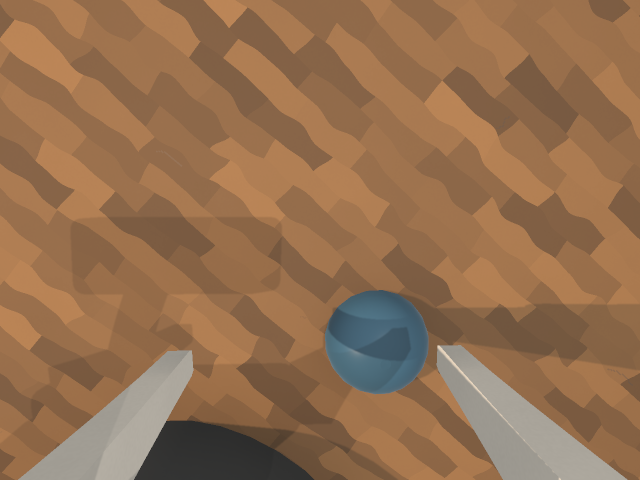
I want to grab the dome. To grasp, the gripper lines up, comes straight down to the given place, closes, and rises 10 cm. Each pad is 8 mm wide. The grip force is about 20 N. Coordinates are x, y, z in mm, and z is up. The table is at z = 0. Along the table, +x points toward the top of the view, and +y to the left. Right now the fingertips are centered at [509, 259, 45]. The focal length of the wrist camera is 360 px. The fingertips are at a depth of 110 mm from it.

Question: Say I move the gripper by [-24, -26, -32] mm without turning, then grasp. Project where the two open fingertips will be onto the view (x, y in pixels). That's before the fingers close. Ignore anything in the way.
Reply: [287, 375] and [471, 372]

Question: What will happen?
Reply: It slips out of the fingers as they lift.
